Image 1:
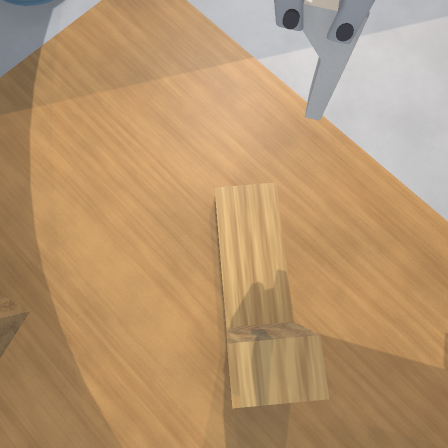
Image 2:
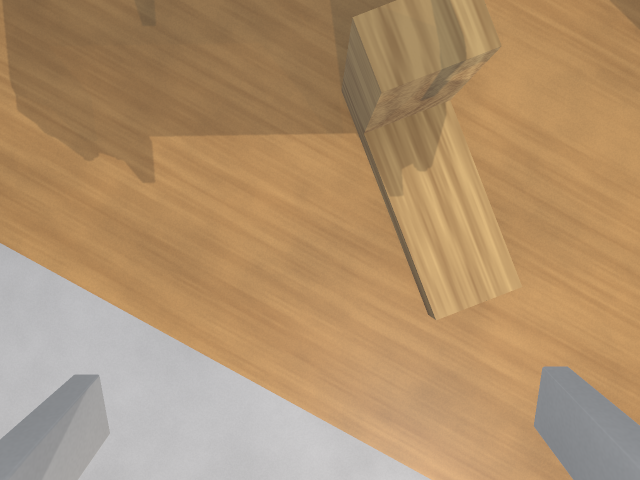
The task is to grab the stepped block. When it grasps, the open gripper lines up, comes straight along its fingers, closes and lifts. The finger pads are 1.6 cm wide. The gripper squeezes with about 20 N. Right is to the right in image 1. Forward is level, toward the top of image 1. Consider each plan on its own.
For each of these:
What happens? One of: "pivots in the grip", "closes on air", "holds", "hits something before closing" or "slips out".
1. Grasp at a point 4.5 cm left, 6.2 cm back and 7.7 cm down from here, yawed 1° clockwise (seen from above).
closes on air
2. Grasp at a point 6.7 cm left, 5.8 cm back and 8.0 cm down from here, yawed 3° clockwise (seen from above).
closes on air
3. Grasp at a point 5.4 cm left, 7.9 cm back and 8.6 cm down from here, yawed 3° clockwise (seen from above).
slips out
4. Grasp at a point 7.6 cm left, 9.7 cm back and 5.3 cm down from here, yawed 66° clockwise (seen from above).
holds
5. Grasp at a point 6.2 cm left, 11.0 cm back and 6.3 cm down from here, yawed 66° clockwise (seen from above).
holds
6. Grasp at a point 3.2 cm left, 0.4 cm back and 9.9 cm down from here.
hits something before closing
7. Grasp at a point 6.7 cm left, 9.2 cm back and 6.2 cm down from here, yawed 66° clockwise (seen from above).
holds
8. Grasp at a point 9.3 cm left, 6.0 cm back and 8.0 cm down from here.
hits something before closing
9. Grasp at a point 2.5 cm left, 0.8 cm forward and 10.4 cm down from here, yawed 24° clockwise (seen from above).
hits something before closing
